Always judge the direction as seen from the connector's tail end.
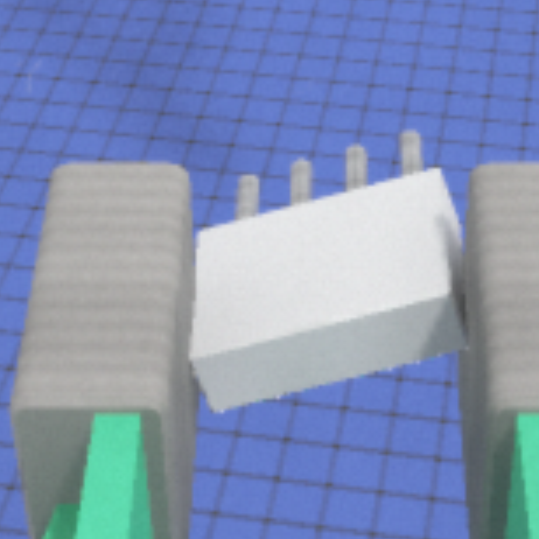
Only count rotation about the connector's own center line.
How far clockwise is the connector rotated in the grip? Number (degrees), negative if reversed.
-18
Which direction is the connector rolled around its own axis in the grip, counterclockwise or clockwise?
counterclockwise
